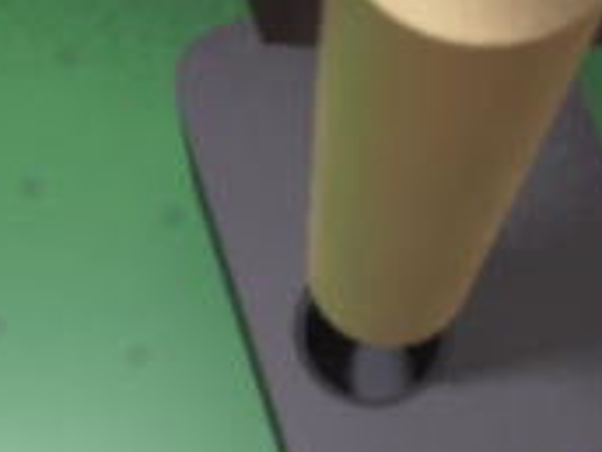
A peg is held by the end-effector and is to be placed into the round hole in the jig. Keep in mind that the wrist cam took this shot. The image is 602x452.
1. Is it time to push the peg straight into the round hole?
Yes. It's lined up and straight, so slide it straight in.
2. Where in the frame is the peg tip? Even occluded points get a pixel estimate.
[388, 268]
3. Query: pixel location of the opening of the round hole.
[373, 329]
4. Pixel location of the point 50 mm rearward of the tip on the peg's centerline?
[433, 93]
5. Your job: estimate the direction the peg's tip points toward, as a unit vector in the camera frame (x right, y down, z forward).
[0.00, 0.23, 0.97]
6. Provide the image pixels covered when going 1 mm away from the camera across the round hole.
6.5
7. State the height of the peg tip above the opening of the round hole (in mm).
30 mm
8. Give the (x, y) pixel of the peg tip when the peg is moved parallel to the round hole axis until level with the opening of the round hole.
[372, 329]
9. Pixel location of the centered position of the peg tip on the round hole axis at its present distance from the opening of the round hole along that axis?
[388, 268]
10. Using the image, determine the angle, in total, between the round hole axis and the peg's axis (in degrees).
0 degrees
